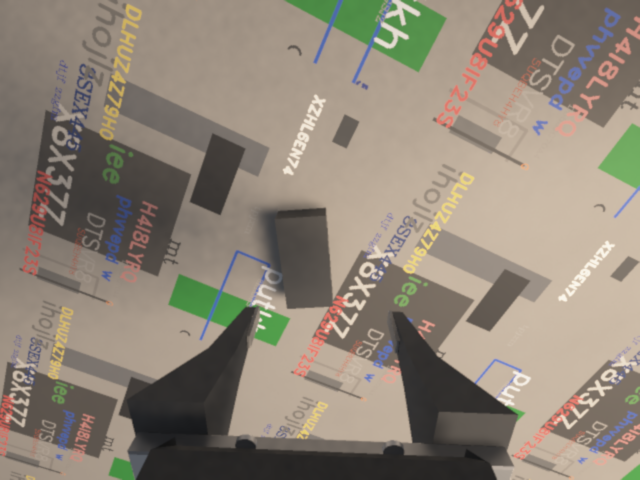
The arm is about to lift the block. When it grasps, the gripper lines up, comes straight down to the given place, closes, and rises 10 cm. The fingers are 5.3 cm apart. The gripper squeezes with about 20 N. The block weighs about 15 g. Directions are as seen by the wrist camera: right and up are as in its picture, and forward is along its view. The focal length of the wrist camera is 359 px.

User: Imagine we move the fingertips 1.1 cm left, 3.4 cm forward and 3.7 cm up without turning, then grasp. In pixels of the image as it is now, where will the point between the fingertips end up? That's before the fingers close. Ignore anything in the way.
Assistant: (301, 228)

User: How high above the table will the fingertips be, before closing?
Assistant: 0.4 cm

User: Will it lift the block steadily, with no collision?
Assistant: Yes.
